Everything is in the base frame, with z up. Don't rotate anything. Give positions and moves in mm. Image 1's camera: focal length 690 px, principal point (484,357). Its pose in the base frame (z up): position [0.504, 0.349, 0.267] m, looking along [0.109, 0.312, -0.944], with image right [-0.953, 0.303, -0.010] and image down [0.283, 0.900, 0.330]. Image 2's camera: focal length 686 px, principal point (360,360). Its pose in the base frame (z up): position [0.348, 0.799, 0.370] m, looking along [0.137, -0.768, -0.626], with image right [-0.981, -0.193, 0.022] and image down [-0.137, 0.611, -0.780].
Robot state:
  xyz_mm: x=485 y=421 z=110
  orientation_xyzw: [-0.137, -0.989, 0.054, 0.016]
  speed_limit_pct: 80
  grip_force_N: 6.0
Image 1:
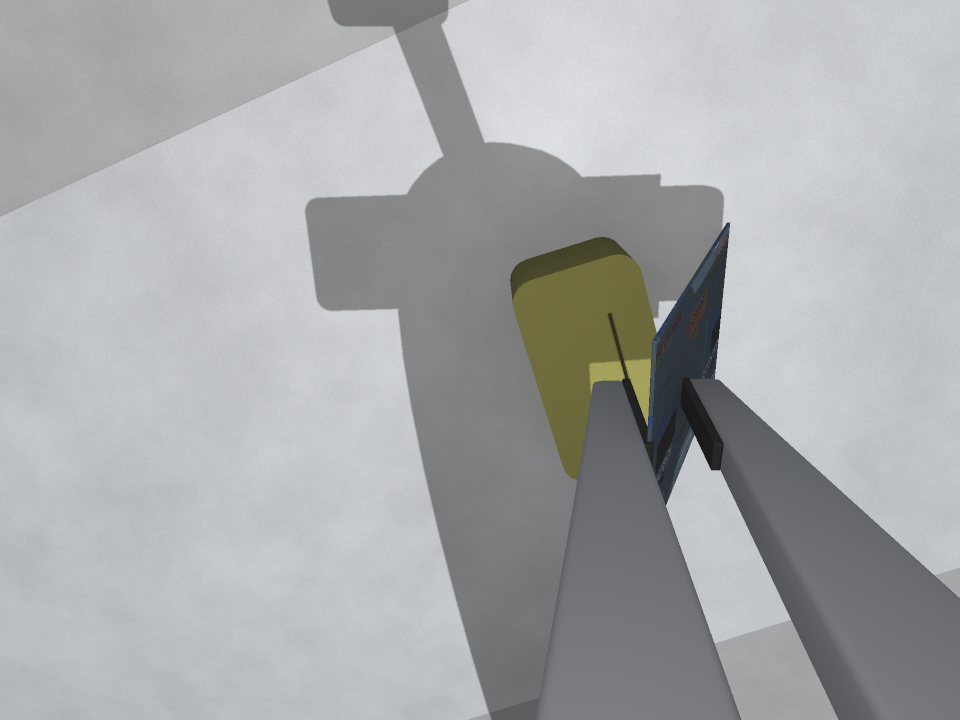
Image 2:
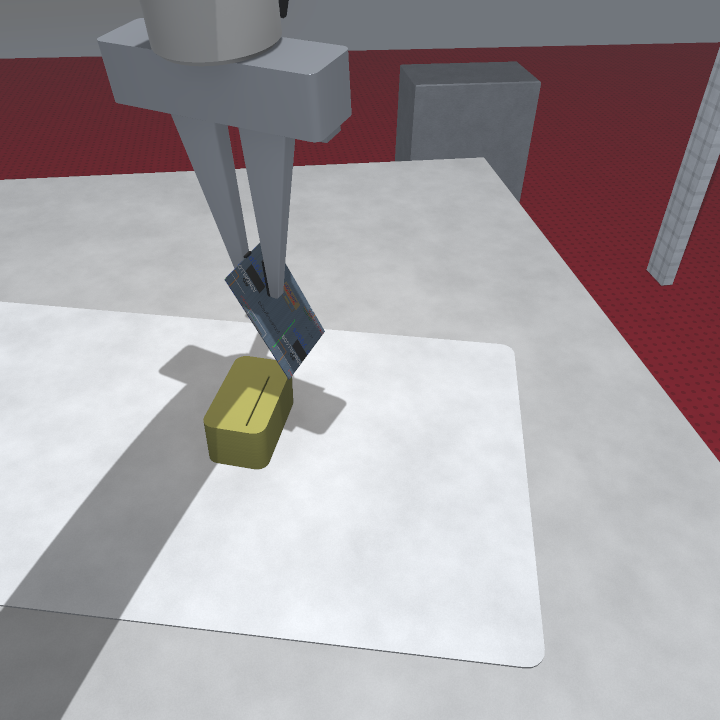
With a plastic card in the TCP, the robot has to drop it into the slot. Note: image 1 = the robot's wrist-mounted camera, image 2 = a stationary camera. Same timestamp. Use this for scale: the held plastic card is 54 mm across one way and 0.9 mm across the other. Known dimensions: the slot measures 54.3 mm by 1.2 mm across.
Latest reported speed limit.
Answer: 80%
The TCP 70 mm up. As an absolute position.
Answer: x=485 y=421 z=180
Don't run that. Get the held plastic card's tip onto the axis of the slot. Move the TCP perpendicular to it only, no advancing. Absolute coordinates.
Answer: x=515 y=448 z=110
